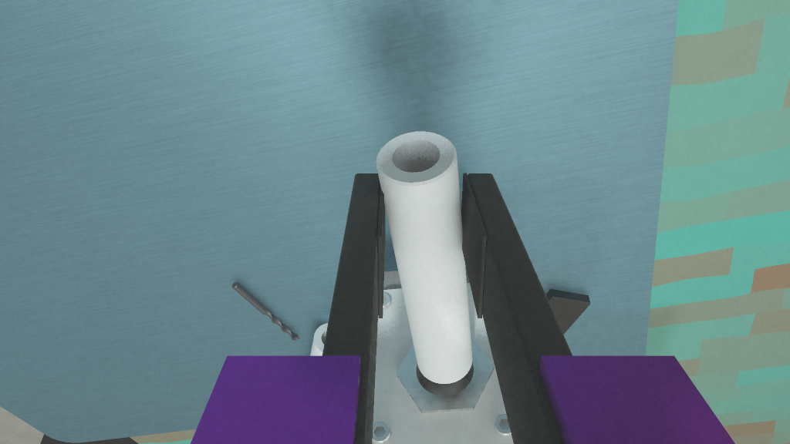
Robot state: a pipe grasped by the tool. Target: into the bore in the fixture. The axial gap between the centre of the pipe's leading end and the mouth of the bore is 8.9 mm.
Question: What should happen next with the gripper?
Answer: Move the pipe 1.3 mm away from the camera. Then slide it straight in.
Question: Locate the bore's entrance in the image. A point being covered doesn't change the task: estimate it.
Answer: [444, 369]
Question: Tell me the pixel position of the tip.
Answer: [444, 358]
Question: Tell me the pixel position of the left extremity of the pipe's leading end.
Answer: [417, 362]
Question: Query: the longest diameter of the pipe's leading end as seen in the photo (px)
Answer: 55 px
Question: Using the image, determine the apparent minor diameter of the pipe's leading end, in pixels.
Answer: 49 px
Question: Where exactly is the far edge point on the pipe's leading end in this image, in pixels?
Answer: [441, 335]
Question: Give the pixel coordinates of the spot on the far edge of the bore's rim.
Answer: [440, 344]
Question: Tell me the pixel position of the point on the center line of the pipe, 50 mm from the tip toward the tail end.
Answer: [430, 256]
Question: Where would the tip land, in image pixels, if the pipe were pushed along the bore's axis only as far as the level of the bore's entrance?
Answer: [446, 372]
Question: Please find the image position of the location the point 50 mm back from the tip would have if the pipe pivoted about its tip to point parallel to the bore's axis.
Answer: [429, 256]
